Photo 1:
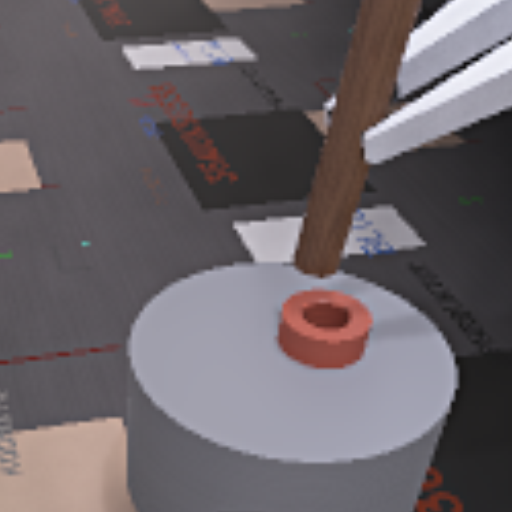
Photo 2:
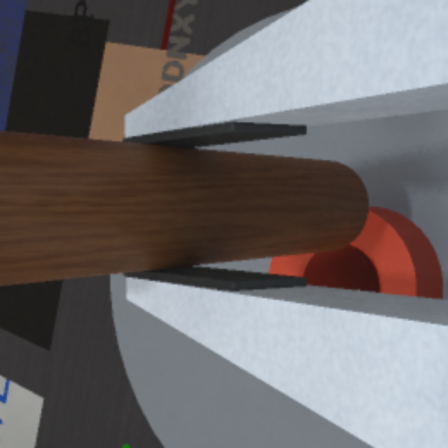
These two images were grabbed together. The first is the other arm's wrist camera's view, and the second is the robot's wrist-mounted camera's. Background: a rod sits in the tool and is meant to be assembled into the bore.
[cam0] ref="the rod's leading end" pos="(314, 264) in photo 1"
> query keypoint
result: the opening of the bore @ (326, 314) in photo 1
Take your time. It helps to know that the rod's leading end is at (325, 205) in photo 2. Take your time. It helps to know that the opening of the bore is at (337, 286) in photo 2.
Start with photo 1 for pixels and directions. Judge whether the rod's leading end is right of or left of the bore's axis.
left
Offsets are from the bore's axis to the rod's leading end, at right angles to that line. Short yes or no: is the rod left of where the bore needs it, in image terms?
Yes
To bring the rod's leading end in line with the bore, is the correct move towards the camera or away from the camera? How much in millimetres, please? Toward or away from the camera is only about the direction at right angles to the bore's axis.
14 mm towards
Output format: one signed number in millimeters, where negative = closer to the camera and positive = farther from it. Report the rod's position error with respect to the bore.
14
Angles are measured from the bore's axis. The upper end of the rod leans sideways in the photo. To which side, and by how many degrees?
Right, 5°
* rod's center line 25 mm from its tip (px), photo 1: (332, 204)
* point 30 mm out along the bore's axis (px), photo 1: (341, 242)
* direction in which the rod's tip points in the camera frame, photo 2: [0.58, -0.03, 0.81]
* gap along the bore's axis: 11 mm
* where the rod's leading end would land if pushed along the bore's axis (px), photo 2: (354, 208)
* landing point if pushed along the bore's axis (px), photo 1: (310, 290)
